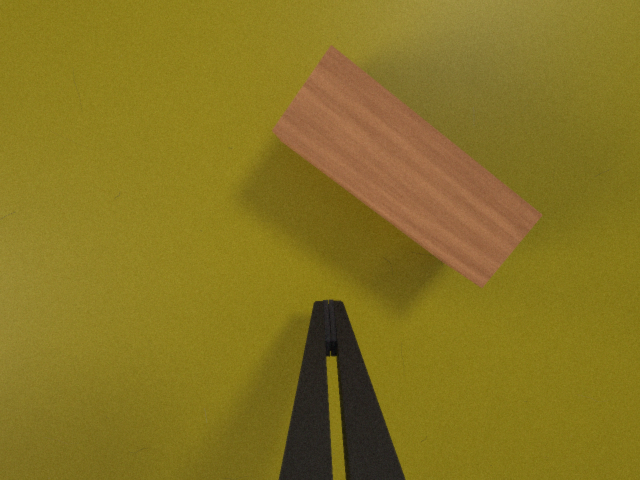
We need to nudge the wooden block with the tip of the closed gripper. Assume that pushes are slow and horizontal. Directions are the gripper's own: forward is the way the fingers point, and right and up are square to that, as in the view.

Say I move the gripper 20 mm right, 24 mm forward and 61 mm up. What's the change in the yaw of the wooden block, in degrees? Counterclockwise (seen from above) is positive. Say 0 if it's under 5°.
-38

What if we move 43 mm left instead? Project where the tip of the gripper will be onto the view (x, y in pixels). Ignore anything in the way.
[203, 309]

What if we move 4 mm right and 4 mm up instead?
[340, 299]

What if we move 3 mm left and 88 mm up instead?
[318, 3]
